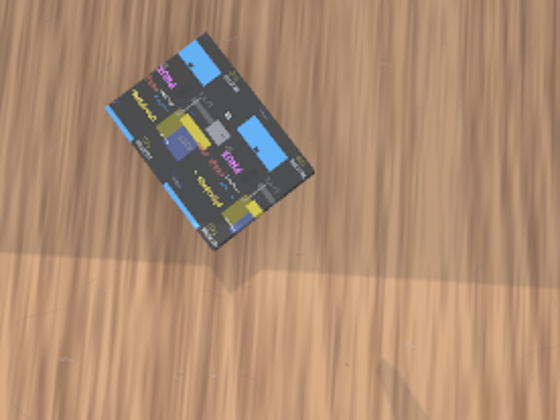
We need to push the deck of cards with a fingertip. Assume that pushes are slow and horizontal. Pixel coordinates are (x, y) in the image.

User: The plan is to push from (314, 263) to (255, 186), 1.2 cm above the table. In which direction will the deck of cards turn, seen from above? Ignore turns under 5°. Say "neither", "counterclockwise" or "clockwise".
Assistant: neither
